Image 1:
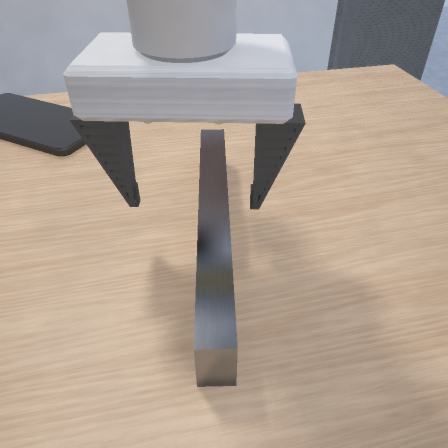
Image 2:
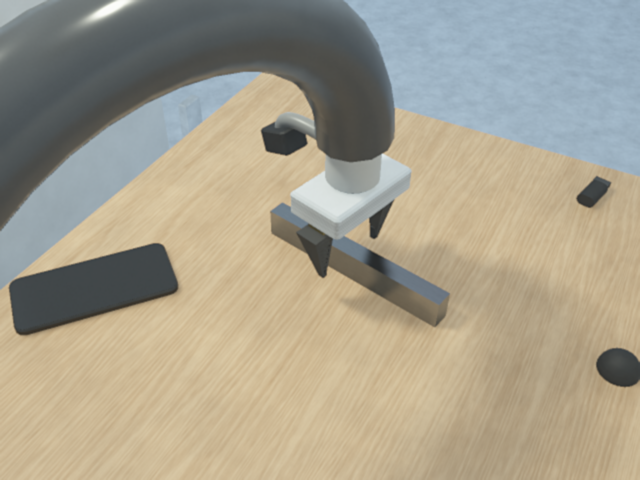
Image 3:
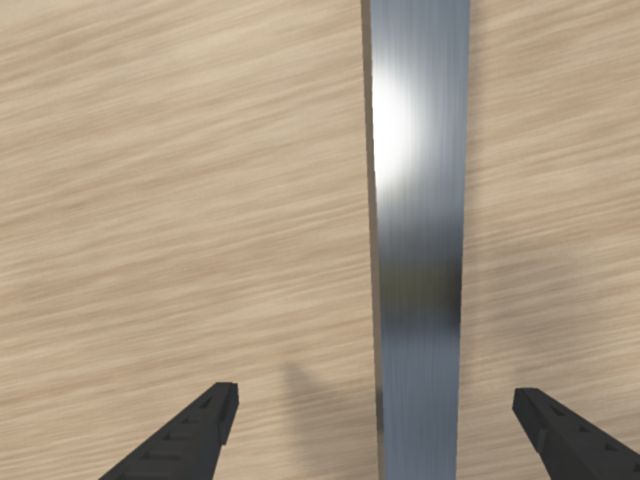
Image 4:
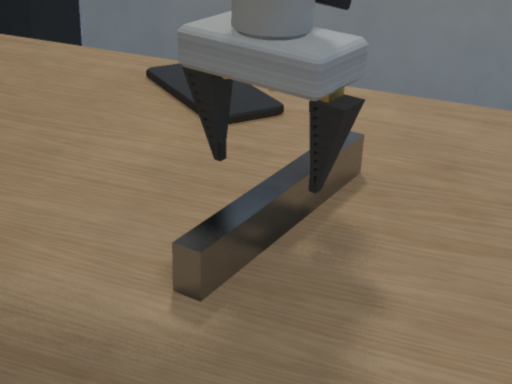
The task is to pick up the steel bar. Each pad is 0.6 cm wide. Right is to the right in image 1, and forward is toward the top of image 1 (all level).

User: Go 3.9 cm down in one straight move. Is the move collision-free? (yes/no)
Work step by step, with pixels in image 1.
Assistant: Path of the gripper's tip: (194, 205) to (197, 250)
Height above the table: 3.3 cm to -0.6 cm
After 3.3 cm, a finger hits the table at (146, 240).
Answer: no
